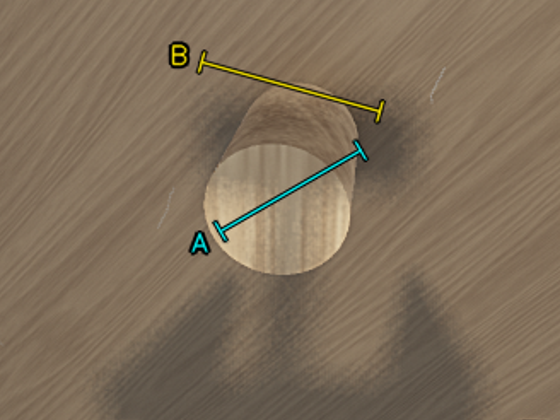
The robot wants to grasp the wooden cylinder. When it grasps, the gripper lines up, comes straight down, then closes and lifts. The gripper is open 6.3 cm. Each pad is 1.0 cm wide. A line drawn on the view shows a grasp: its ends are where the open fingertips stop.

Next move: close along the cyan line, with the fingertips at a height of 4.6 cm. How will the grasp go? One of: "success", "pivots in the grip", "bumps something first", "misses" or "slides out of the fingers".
success
